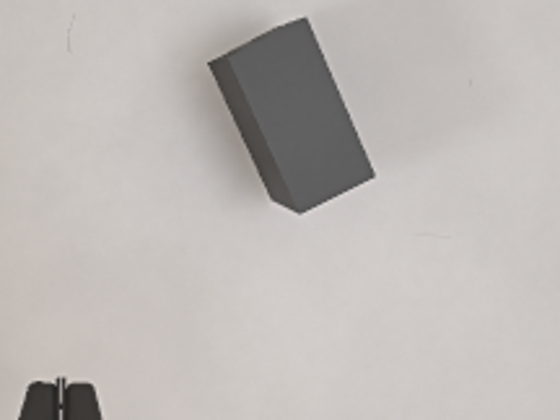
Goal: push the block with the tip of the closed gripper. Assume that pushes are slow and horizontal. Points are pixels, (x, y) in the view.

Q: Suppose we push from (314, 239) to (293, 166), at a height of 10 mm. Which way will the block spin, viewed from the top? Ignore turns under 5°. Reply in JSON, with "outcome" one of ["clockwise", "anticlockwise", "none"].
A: {"outcome": "none"}
